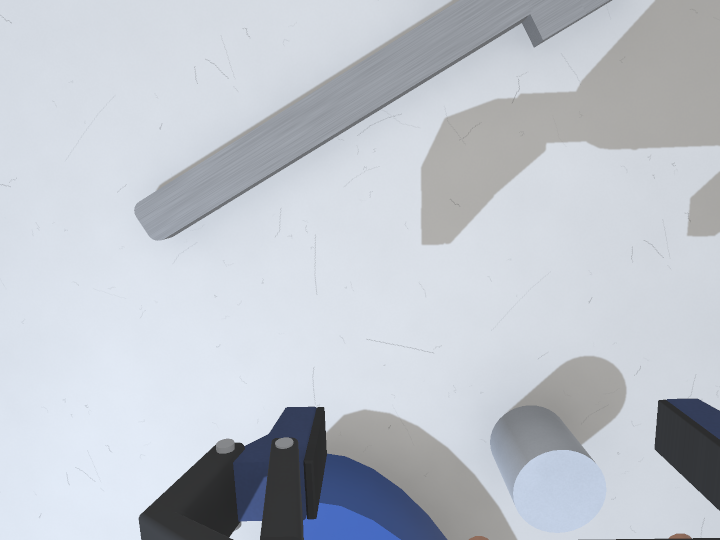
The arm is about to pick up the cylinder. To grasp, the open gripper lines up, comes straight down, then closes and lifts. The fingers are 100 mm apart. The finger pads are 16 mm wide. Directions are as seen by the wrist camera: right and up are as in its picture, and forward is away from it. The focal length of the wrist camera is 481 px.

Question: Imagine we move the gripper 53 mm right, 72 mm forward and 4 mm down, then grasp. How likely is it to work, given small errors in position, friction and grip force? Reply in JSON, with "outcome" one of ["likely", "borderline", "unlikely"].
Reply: {"outcome": "unlikely"}

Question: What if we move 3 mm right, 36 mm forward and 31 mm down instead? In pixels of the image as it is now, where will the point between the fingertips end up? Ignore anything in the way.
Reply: [471, 478]

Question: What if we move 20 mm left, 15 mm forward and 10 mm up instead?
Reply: [416, 384]
